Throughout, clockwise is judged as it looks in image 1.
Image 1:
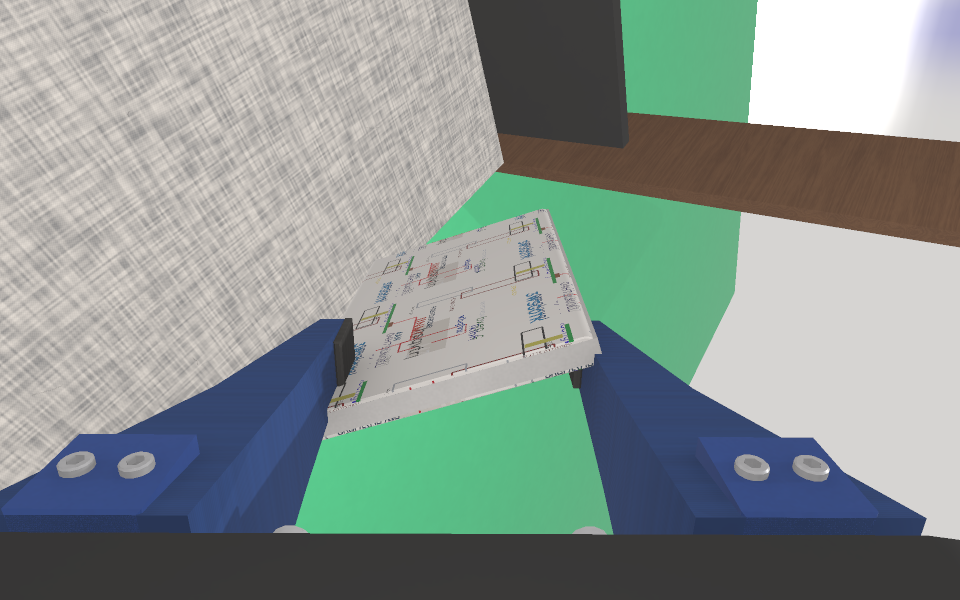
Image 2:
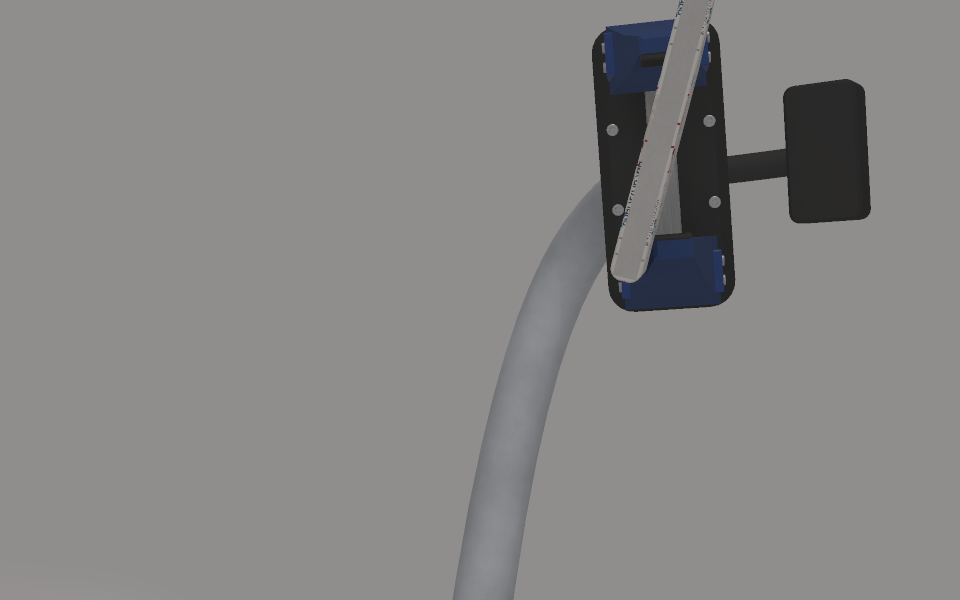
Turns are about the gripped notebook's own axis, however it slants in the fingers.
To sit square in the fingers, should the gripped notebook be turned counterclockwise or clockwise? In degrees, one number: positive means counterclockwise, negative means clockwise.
-18
